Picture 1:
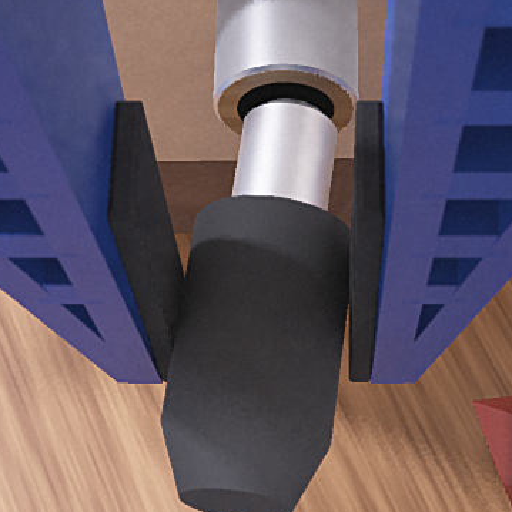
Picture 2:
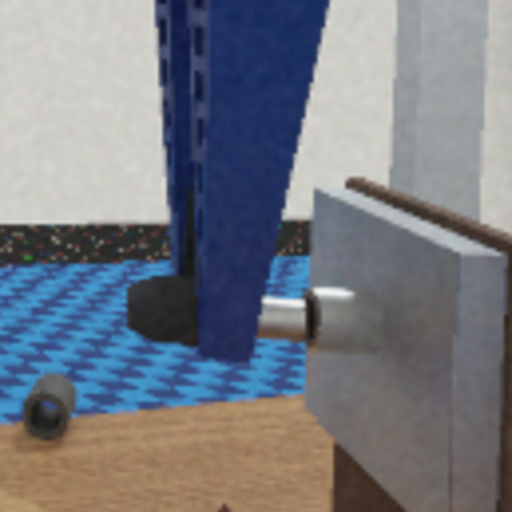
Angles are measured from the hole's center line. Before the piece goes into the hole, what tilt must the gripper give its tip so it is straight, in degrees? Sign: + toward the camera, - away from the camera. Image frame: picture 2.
-6.5°

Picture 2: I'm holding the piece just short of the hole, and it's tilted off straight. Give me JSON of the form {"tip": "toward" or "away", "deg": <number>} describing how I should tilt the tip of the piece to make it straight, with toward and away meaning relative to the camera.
{"tip": "away", "deg": 6.5}

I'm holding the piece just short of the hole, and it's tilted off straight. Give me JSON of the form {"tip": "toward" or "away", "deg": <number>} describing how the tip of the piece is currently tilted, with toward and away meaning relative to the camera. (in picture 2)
{"tip": "toward", "deg": 6.5}

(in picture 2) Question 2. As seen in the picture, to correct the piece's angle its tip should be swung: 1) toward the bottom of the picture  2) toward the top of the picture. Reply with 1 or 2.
2

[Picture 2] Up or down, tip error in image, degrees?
Down 1.7°

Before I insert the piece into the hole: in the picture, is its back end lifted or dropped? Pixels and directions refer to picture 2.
Lifted

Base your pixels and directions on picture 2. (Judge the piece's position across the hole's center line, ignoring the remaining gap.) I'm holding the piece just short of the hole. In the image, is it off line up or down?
down

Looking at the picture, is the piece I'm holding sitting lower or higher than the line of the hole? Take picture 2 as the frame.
lower

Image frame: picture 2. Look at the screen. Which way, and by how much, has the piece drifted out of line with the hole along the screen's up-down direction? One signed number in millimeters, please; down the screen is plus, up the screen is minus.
+0.8 mm
